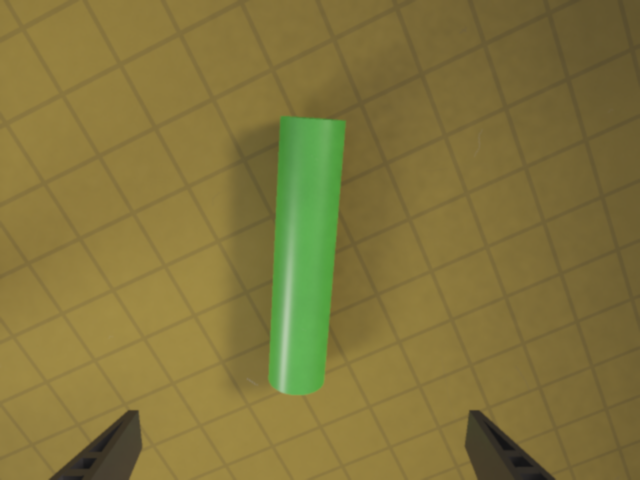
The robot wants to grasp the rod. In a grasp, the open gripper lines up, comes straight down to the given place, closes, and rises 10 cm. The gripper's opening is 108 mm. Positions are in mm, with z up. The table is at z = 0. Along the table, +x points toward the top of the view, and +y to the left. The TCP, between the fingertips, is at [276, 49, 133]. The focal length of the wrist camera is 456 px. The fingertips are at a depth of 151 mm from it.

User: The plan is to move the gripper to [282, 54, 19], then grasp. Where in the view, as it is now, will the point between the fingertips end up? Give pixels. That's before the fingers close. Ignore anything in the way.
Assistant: [297, 284]

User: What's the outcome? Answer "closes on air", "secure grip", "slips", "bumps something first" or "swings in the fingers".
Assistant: secure grip
